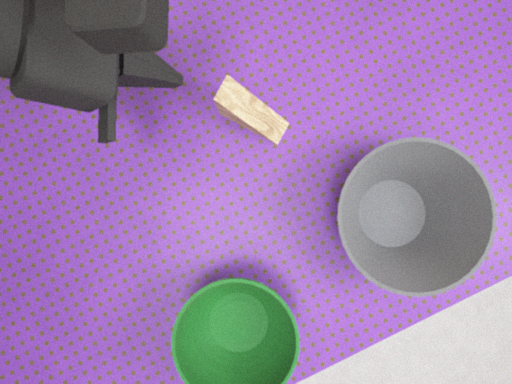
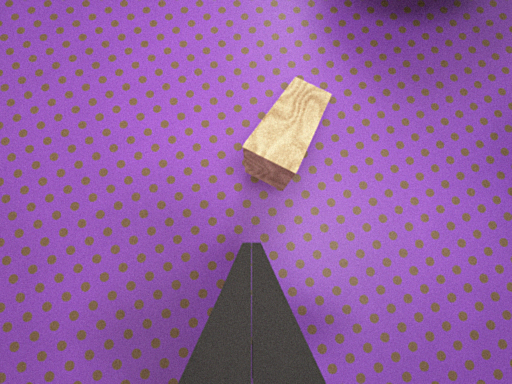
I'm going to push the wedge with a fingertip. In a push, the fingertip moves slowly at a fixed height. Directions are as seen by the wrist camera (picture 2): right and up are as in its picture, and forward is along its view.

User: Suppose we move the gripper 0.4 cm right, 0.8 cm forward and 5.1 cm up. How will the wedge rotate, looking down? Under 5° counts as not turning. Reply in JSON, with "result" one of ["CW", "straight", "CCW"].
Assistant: {"result": "CW"}

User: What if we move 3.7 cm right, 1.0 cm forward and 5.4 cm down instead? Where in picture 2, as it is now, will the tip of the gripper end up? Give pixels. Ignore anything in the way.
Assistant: (331, 362)

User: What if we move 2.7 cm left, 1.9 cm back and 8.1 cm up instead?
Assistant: (174, 36)

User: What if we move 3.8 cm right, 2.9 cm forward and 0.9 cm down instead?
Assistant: (321, 256)
